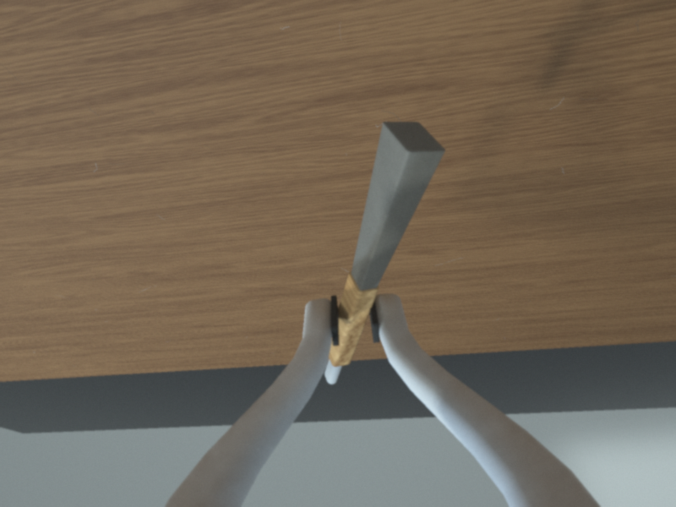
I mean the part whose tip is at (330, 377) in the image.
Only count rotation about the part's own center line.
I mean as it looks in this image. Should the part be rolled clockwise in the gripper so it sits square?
yes
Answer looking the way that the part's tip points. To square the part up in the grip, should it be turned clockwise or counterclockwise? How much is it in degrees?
clockwise, 19 deg
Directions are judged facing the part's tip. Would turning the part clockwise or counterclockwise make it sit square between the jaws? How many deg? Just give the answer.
counterclockwise, 19 deg
